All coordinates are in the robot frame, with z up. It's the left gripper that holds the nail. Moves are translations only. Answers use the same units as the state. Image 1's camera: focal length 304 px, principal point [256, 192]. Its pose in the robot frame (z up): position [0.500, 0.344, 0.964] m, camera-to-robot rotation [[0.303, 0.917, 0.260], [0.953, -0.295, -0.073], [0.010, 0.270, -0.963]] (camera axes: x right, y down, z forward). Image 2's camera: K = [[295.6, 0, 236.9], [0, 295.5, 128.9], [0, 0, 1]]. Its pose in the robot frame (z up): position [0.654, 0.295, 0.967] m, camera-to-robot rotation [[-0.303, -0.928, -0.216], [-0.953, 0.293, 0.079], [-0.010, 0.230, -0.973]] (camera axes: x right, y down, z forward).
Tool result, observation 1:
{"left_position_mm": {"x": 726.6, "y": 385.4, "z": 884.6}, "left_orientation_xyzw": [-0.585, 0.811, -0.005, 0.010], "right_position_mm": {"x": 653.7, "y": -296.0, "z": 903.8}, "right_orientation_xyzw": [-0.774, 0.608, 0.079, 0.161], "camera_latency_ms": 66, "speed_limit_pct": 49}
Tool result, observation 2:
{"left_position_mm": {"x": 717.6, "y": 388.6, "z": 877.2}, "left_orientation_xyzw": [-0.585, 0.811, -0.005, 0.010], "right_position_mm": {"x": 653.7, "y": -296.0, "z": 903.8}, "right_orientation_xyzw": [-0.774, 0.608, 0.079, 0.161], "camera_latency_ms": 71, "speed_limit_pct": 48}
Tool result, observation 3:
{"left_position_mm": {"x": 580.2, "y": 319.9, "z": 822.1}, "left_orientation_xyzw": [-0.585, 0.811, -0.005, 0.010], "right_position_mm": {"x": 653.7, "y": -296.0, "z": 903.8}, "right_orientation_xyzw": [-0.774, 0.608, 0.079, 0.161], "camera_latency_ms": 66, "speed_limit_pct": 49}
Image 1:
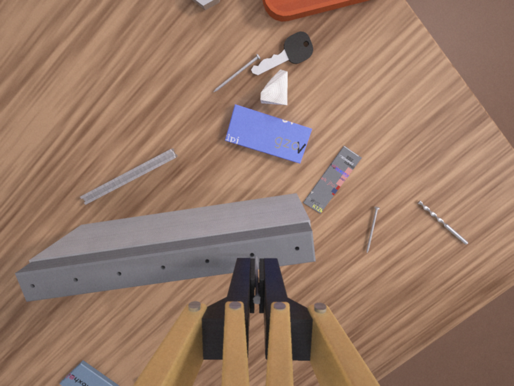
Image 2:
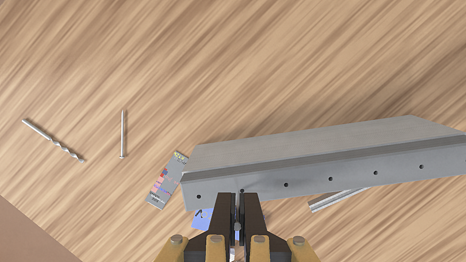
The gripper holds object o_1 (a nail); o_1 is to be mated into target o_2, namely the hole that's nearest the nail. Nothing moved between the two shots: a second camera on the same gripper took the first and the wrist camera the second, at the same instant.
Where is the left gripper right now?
{"x": 580.2, "y": 319.9, "z": 822.1}
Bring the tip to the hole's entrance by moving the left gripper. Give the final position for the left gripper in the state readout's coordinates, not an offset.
{"x": 579.3, "y": 317.9, "z": 821.9}
